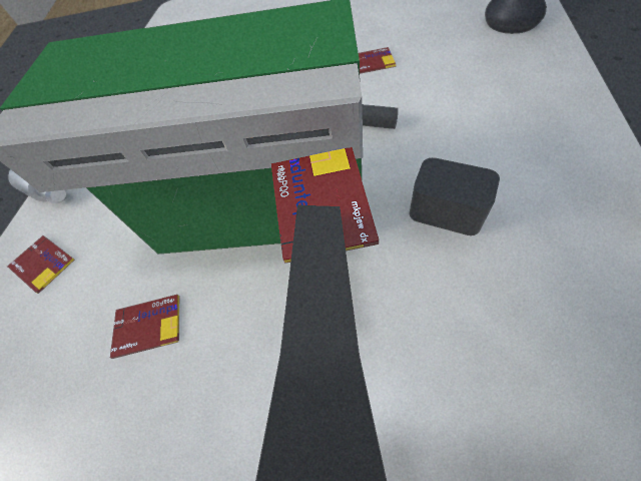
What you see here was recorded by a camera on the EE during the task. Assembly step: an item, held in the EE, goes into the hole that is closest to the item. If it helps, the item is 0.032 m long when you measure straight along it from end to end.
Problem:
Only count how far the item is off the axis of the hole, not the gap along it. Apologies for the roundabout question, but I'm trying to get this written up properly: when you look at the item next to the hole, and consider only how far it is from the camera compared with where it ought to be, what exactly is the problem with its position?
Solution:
It's too far from the camera
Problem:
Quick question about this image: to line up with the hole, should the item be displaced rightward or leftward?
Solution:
It should be displaced leftward.
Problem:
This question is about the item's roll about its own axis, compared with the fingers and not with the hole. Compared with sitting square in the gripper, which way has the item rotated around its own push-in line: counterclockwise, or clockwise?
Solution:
It has rotated counterclockwise, by 12 degrees.
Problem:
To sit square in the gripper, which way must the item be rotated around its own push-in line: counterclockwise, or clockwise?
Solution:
It must be rotated clockwise, by 12 degrees.
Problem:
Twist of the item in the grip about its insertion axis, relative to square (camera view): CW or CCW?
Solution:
CCW
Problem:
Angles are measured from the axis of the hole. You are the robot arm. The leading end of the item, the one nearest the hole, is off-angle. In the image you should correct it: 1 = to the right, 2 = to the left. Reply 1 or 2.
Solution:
1
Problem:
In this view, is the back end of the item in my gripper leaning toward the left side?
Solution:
No
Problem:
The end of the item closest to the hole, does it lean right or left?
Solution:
It leans left.
